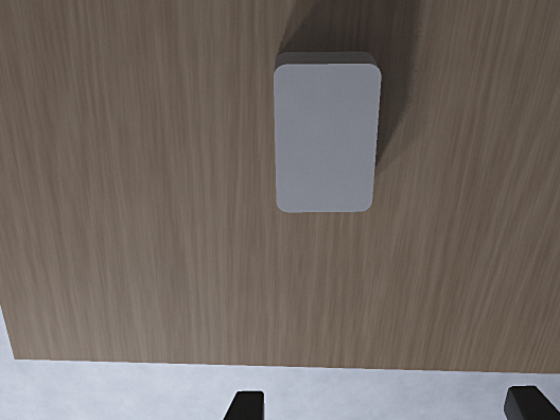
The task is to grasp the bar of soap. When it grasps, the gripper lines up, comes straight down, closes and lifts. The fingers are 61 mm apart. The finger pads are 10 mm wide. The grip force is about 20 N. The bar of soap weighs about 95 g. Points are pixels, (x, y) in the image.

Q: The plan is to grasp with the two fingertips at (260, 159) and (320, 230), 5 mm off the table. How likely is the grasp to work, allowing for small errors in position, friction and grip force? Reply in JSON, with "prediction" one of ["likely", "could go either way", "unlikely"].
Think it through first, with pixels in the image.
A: Way in: clear.
The fingers overlap it by 20 mm from their tips.
They meet a corner or a slope.
That's too steep for friction to hold.
Answer: {"prediction": "unlikely"}
